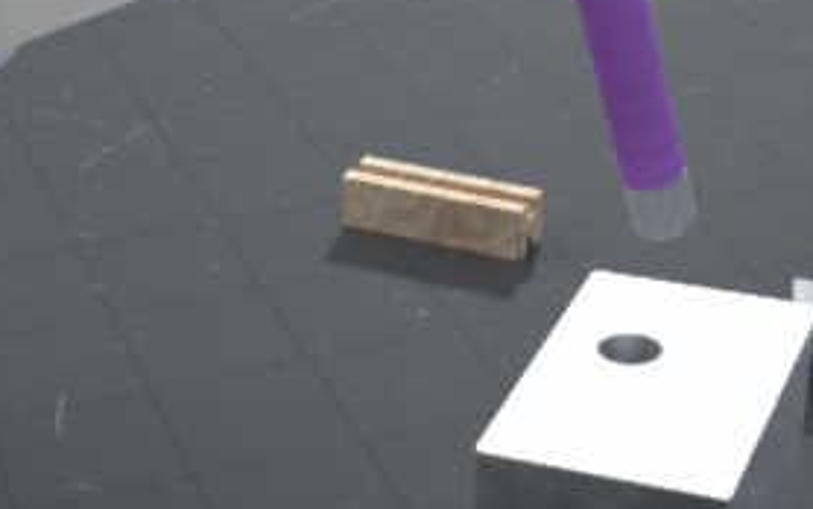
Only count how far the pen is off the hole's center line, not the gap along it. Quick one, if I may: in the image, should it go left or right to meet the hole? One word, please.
left

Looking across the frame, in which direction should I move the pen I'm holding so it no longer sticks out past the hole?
To the left.

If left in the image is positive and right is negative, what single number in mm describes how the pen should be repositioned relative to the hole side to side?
+4 mm

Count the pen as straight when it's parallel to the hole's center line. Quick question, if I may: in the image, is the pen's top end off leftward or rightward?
It is off 16° leftward.

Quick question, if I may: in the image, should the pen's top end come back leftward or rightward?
It should come back 16° rightward.

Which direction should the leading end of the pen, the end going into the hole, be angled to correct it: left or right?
left

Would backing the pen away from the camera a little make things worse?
No

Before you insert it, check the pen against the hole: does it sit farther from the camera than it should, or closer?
Closer

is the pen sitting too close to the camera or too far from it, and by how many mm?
too close to the camera, 9 mm

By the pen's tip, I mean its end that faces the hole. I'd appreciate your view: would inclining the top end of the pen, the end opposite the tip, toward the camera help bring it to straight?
No

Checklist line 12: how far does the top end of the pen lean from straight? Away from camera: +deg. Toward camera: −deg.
-6°
